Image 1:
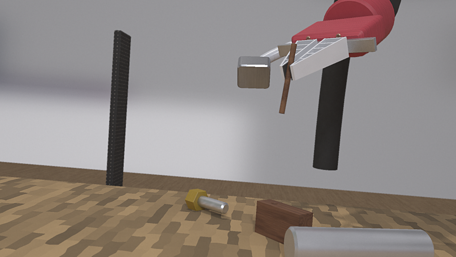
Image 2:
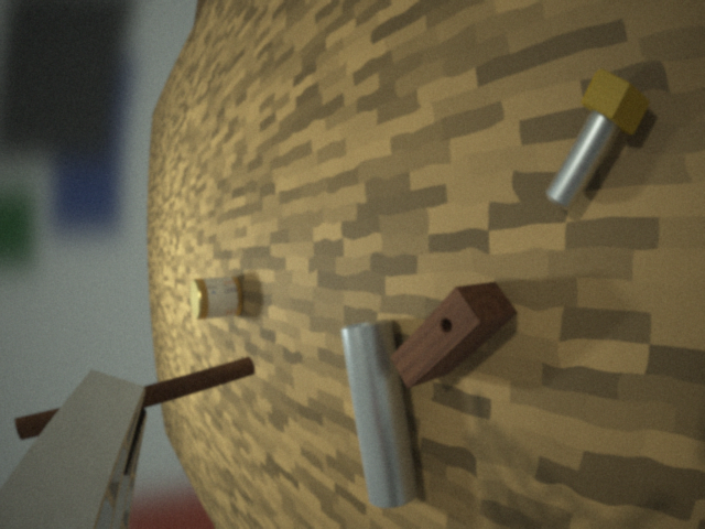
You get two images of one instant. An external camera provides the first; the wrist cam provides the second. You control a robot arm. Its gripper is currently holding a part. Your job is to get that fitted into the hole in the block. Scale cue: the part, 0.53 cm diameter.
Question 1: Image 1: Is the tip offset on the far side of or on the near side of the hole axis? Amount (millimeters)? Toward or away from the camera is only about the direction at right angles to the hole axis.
Far side, 0.7 mm

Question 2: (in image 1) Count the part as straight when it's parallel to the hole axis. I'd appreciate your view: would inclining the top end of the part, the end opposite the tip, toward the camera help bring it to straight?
Yes

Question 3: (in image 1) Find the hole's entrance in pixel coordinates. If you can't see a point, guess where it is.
(274, 203)

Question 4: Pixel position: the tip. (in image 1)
(281, 113)

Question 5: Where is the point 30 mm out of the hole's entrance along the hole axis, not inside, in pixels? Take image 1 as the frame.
(276, 171)

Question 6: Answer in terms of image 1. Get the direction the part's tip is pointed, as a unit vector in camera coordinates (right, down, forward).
[-0.18, 0.98, -0.04]

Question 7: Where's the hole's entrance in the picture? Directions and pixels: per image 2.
(445, 325)

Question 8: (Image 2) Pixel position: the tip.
(250, 365)

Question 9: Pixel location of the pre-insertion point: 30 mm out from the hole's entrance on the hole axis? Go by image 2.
(392, 337)

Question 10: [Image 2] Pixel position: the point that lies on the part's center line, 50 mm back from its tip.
(74, 415)

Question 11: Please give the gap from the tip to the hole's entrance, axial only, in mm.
83.4 mm

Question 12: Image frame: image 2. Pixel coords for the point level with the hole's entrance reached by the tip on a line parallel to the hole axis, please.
(447, 326)

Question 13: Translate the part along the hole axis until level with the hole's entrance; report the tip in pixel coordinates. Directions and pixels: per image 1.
(274, 203)

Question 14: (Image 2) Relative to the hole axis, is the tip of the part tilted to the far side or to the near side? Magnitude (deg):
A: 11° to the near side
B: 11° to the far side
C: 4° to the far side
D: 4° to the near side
C

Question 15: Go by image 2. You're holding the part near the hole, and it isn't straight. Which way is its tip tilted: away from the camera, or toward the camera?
away
